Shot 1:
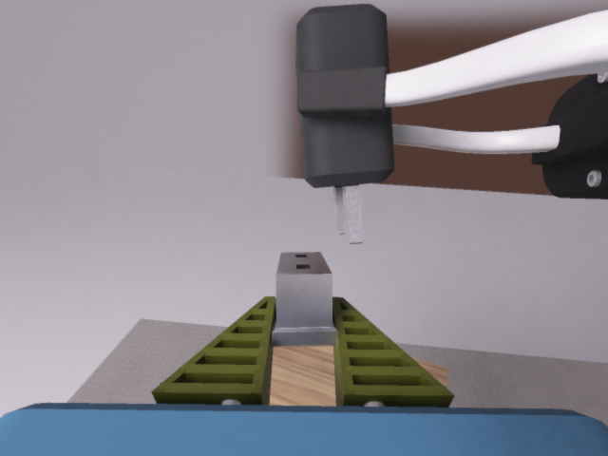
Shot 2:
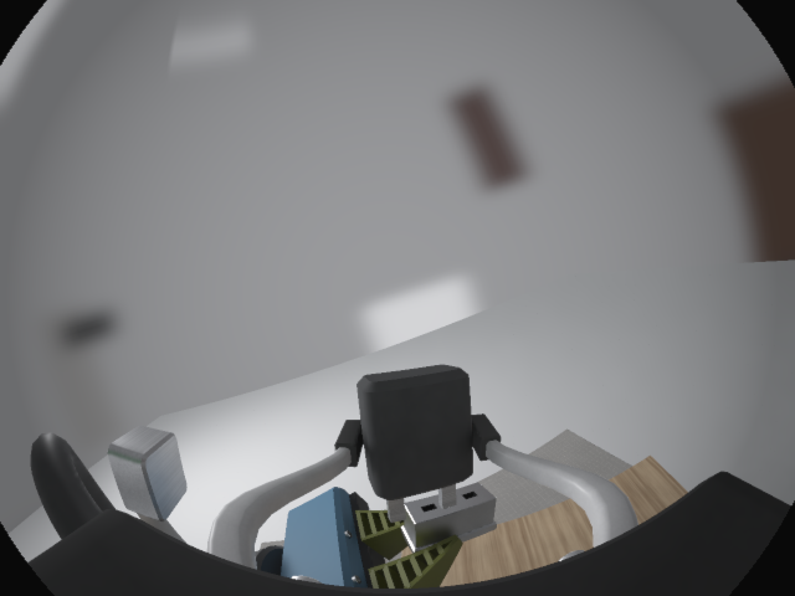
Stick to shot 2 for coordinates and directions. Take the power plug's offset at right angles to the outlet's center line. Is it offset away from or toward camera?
Toward
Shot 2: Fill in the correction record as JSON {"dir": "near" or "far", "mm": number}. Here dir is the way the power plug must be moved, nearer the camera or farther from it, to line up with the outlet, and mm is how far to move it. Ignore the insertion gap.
{"dir": "far", "mm": 20.8}
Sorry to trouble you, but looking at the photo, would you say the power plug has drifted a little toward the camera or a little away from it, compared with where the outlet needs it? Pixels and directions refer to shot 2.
toward
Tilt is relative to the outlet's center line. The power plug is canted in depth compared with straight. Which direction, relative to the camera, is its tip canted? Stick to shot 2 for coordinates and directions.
Toward the camera
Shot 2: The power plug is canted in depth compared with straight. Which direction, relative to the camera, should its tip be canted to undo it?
Away from the camera
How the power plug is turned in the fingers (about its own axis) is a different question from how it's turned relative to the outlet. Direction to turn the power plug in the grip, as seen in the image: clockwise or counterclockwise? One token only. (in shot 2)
clockwise
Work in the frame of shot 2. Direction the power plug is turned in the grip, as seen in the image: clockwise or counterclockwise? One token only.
counterclockwise
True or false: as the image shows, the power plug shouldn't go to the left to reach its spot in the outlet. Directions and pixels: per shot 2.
True
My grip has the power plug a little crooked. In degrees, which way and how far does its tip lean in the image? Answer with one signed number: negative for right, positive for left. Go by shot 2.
-2°
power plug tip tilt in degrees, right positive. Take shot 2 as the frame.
2
